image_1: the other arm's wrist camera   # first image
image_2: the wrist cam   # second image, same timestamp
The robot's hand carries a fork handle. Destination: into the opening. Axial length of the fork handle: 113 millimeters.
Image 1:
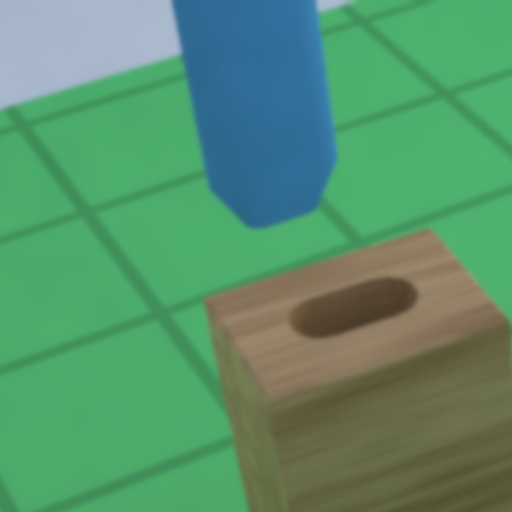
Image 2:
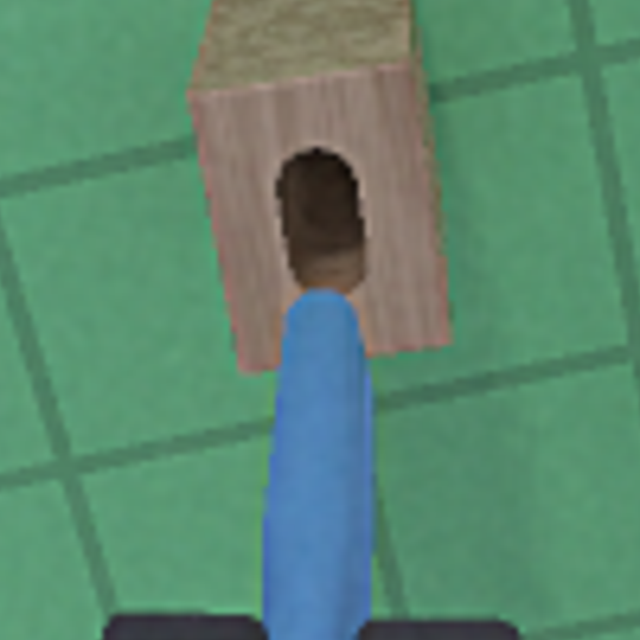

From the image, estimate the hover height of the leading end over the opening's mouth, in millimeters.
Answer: 11.5

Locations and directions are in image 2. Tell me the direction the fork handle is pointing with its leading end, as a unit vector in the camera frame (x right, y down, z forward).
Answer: [0.00, -0.47, 0.88]

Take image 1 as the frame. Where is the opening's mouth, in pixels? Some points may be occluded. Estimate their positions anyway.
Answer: (353, 307)

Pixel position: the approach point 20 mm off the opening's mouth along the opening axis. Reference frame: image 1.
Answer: (325, 103)

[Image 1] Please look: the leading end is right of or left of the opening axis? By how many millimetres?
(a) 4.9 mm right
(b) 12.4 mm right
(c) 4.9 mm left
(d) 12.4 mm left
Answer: c

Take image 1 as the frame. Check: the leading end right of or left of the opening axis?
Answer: left

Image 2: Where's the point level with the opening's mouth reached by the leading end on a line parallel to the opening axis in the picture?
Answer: (333, 289)

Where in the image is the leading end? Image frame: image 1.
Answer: (280, 212)

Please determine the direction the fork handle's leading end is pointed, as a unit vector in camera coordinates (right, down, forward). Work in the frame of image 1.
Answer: [0.05, 0.71, 0.70]

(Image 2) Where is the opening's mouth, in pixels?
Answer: (322, 224)

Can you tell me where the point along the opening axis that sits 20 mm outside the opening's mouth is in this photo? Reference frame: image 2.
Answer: (316, 315)

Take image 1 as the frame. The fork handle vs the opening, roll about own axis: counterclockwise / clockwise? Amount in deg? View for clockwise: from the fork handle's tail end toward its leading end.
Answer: 3° counterclockwise

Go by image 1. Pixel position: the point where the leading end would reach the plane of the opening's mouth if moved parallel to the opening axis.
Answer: (299, 324)

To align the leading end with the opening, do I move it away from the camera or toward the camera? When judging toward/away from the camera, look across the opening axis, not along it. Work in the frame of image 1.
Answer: away

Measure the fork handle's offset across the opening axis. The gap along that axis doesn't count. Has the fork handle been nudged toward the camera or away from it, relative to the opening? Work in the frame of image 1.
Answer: Toward it

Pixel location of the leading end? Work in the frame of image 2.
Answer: (330, 342)

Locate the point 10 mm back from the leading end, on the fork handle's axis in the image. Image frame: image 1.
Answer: (262, 103)

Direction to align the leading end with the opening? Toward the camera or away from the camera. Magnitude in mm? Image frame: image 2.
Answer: 5.0 mm toward
